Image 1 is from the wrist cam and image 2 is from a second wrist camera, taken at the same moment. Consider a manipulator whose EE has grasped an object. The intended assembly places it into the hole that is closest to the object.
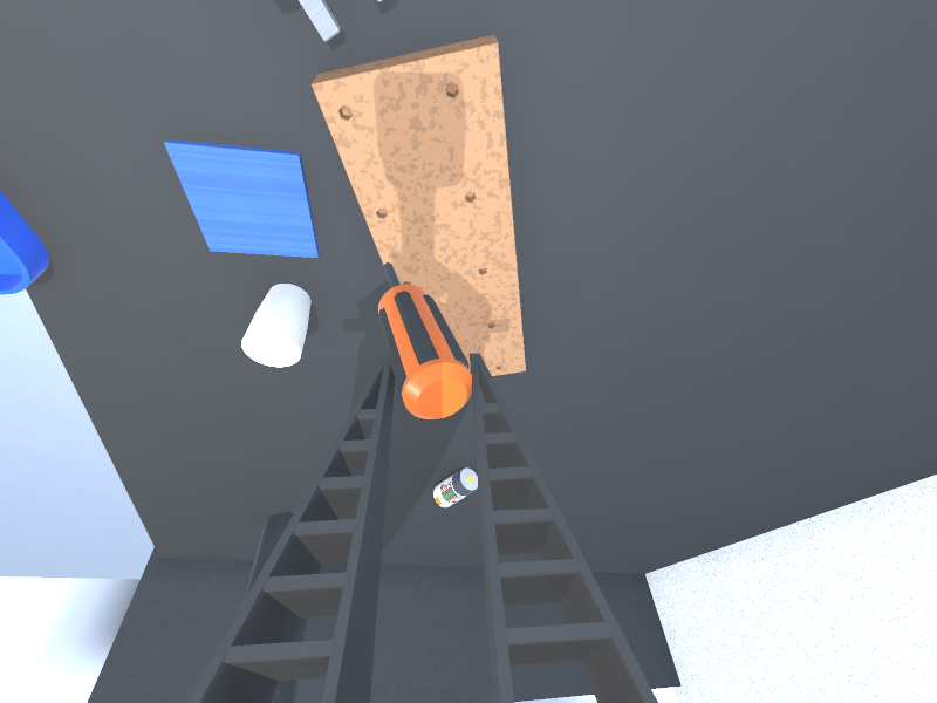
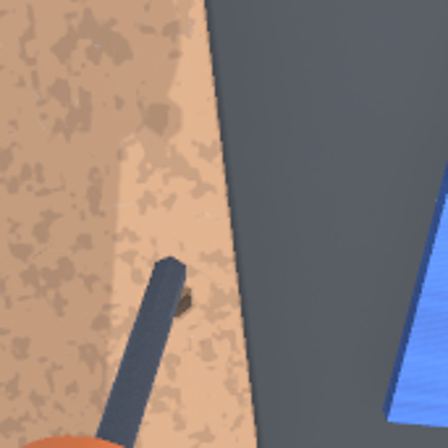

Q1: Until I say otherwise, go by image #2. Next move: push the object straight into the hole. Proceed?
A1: No. Swing the object's rear end 17° right and 10° closer to the camera, pivoting on its tip. Turn it 9° counterclockwise, as seen from its rear end. Move the object 13 mm farther from the camera. Then slide it straight in.
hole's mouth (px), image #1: (381, 214)
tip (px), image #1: (387, 266)
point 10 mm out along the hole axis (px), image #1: (380, 226)
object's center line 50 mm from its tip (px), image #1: (410, 321)
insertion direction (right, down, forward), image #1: [-0.06, -0.75, 0.66]
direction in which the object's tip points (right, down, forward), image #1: [-0.31, -0.55, 0.77]
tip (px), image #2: (170, 269)
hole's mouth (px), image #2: (174, 301)
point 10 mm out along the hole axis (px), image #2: (180, 334)
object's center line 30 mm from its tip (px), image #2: (113, 444)
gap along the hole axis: 22 mm
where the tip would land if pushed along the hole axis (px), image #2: (158, 201)
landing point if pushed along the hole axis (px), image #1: (391, 238)
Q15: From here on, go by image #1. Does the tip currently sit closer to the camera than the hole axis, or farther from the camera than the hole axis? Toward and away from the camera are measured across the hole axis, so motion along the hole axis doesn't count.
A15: farther
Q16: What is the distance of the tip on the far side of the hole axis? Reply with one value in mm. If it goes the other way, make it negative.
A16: 12
